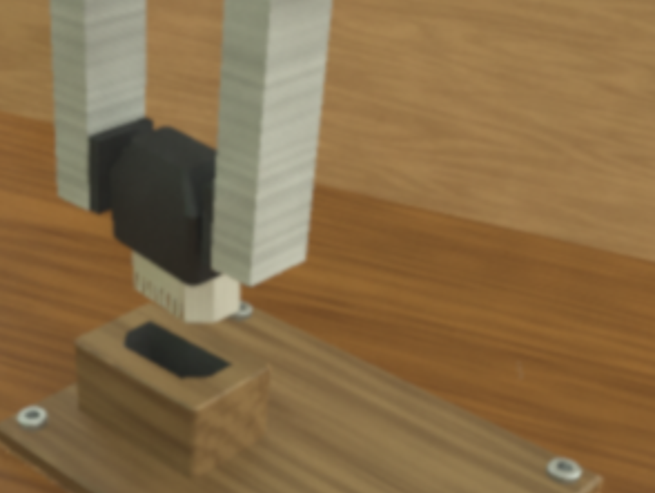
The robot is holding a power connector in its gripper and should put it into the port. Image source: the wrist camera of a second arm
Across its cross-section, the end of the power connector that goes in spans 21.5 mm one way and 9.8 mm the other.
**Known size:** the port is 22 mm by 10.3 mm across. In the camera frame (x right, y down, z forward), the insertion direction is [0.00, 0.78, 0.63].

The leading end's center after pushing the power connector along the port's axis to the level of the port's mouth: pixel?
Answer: (180, 347)
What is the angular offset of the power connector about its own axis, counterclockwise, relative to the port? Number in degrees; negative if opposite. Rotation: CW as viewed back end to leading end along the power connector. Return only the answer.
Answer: -7
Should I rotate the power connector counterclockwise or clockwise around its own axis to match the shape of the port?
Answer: counterclockwise
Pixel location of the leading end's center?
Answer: (180, 296)
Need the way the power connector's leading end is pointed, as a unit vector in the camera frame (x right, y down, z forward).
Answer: [0.04, 0.74, 0.67]
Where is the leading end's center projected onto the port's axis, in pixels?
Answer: (171, 300)
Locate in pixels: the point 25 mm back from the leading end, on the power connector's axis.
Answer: (176, 168)
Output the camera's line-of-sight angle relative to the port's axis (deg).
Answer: 58 degrees
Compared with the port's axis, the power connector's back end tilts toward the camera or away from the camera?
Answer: toward
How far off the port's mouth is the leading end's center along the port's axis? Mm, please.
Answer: 10.9 mm
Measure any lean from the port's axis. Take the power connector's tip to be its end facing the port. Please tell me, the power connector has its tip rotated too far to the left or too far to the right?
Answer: Too far to the right.
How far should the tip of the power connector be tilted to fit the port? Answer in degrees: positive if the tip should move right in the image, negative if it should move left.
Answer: -2°
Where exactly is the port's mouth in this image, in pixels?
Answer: (171, 351)
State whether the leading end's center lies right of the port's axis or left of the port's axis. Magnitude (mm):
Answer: right, 1.7 mm
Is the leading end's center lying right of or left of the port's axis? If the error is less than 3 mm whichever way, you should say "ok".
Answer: ok
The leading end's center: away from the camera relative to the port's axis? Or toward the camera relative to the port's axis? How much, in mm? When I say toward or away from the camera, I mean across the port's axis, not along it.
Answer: away, 1.6 mm
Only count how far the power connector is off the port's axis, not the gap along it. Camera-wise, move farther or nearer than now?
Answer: Nearer
